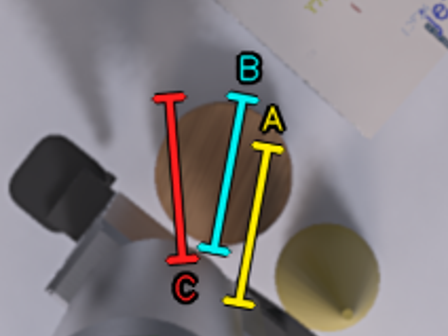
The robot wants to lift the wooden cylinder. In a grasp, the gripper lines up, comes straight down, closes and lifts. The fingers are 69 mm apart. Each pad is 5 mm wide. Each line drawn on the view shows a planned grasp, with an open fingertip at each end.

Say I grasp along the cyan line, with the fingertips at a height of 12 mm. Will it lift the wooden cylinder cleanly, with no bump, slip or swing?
Yes
